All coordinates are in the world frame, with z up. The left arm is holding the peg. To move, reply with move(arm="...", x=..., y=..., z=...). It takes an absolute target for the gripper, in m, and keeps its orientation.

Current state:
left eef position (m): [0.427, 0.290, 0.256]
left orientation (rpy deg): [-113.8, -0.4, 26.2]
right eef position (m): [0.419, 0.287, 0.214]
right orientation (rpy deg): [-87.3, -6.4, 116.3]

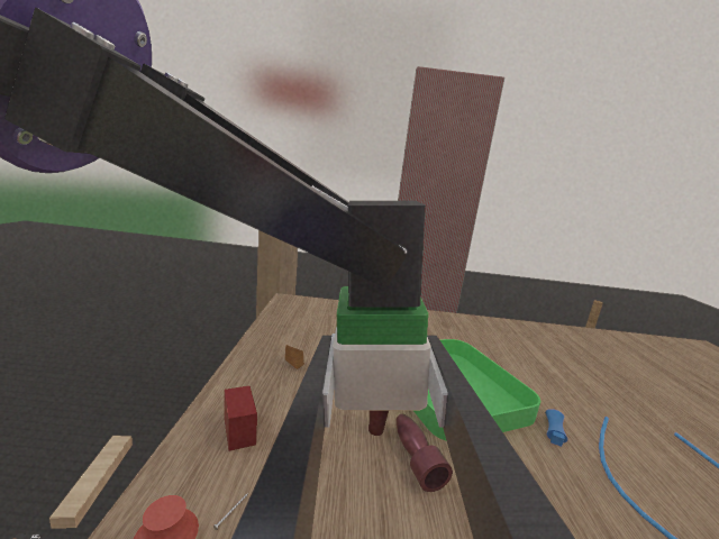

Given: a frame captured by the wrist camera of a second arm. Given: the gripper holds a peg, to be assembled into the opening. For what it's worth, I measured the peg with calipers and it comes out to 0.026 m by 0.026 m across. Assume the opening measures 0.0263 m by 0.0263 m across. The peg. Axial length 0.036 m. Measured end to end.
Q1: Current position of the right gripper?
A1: [0.419, 0.287, 0.214]

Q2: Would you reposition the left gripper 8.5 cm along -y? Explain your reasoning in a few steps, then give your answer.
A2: Now at [0.427, 0.290, 0.256]
Move by [0.000, -0.085, 0.000]
x: 0.427 + 0.000 = 0.427
y: 0.290 - 0.085 = 0.205
z: 0.256 + 0.000 = 0.256
Final answer: move(arm="left", x=0.427, y=0.205, z=0.256)
